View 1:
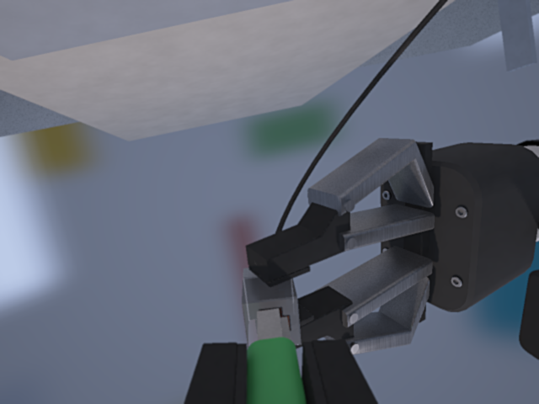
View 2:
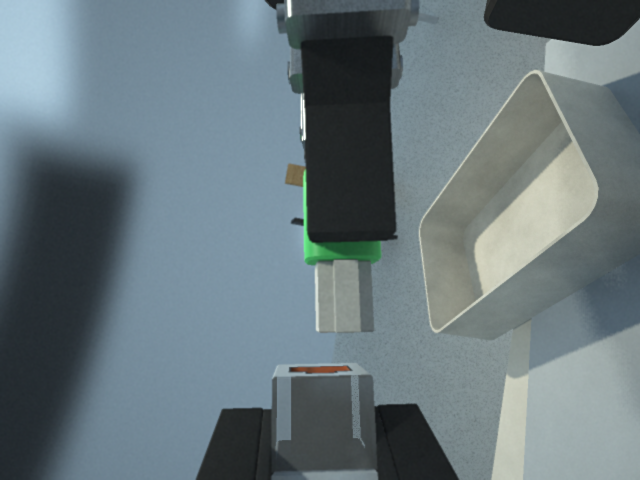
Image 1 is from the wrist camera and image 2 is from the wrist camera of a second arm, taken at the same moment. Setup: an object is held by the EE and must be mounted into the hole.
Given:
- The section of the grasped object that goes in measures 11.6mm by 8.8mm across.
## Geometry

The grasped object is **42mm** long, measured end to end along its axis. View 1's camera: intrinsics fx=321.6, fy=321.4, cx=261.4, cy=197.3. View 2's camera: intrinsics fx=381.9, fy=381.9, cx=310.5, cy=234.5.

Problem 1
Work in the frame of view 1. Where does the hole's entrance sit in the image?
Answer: (272, 324)

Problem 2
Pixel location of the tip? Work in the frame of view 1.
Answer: (270, 325)

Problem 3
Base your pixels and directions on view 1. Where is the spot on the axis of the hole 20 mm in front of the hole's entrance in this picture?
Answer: (276, 372)

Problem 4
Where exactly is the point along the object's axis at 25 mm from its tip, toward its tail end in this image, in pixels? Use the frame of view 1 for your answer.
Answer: (276, 396)

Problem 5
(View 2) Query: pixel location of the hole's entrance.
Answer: (319, 369)

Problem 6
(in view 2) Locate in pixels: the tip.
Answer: (344, 331)

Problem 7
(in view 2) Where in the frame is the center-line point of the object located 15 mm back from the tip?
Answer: (342, 262)

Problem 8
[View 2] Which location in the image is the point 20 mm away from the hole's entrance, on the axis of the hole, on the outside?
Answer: (317, 273)

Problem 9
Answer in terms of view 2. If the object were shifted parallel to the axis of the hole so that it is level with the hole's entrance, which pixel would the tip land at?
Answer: (345, 368)

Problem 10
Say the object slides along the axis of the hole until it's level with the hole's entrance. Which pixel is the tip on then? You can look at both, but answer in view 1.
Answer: (269, 310)

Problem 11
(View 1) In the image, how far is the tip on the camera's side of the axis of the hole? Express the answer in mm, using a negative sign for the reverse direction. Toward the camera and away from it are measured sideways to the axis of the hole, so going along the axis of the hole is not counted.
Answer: +5.5

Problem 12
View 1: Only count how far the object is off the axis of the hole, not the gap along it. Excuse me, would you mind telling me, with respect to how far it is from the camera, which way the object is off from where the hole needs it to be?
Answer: Too near the camera

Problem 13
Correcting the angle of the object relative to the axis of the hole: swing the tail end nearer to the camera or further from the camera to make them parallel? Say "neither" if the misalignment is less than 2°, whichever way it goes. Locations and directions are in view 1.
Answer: neither

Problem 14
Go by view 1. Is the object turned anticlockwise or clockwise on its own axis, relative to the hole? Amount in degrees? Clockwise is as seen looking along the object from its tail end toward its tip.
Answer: anticlockwise, 2°

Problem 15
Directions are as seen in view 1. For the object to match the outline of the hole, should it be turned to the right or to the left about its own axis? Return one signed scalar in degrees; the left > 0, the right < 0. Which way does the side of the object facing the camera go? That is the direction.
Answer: -2

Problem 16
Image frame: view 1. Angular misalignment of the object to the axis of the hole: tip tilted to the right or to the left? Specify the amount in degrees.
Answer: 0°

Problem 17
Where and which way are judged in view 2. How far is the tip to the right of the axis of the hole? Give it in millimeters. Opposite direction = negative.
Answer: +5.4

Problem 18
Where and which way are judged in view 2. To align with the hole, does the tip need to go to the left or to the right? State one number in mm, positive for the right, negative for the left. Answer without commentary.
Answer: -5.4
